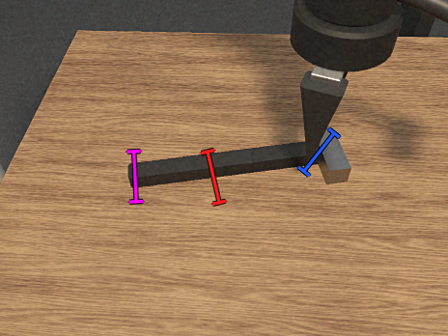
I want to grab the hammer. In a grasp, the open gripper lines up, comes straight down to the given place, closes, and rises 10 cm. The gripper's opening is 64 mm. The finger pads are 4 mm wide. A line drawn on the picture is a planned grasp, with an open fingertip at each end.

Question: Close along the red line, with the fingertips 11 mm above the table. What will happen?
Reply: It swings in the fingers, since they grip too far from its center of mass.
